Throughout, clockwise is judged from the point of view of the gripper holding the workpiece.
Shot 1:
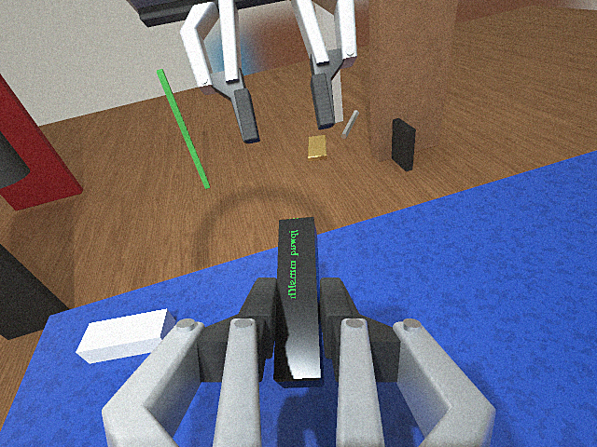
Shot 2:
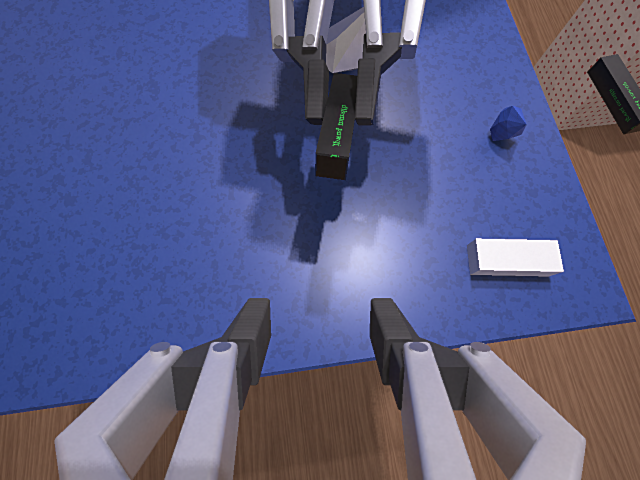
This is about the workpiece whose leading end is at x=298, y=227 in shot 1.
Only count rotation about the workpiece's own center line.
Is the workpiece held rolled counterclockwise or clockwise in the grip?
Counterclockwise
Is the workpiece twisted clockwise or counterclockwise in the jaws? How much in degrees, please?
8 degrees counterclockwise
